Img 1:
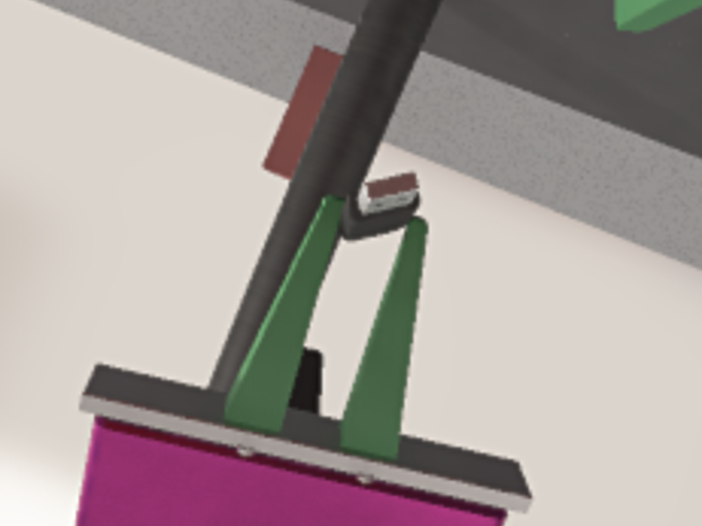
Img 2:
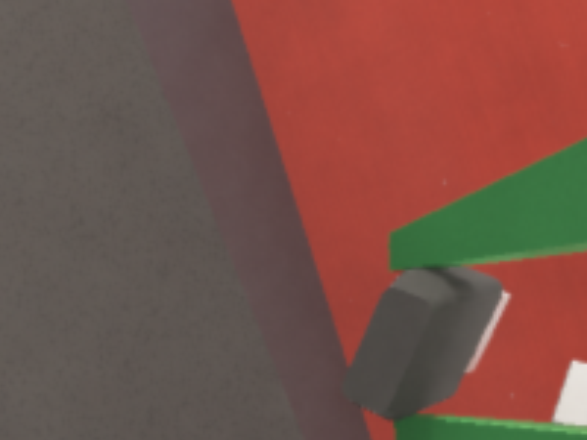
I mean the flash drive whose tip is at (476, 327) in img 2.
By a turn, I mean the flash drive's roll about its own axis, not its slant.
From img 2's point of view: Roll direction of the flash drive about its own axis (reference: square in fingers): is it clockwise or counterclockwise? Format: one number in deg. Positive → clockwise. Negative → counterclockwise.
26.4
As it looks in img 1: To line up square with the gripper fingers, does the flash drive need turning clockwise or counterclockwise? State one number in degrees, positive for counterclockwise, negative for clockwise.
-26.4
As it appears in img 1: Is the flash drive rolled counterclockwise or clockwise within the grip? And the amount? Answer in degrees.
counterclockwise, 26.4°
